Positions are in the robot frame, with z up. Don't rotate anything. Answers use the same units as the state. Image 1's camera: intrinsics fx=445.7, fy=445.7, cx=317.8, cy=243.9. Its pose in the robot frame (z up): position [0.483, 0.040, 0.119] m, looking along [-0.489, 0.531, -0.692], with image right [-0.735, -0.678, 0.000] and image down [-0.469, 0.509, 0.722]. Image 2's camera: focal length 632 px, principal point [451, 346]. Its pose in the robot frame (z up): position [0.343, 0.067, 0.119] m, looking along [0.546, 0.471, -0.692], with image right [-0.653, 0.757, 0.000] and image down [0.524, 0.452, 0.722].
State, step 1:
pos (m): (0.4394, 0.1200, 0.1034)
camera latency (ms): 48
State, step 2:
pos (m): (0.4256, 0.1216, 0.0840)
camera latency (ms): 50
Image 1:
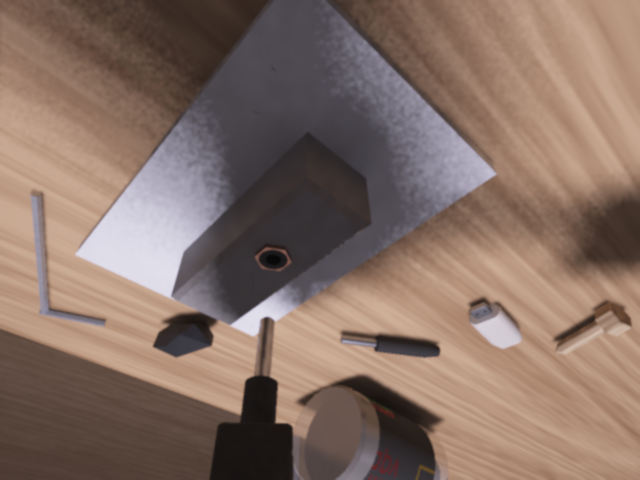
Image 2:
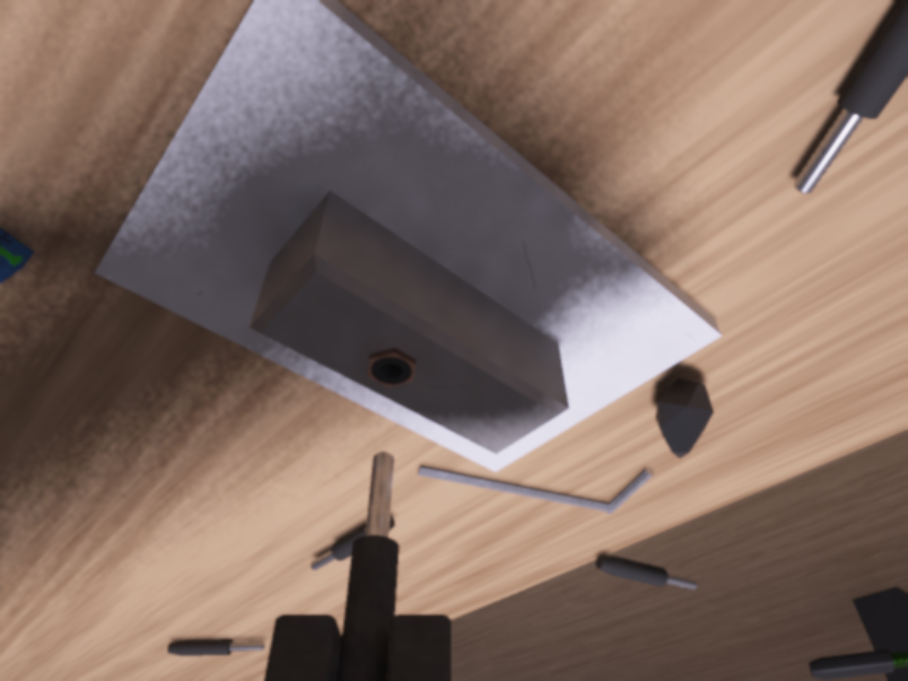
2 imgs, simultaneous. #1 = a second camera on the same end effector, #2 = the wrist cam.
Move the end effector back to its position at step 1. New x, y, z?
(0.4394, 0.1200, 0.1034)
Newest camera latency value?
50 ms
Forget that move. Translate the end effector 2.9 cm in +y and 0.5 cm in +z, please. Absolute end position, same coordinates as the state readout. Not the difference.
(0.4256, 0.1506, 0.0890)
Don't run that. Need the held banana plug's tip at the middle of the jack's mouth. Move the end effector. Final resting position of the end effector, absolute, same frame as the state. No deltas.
(0.4256, 0.1216, 0.0627)
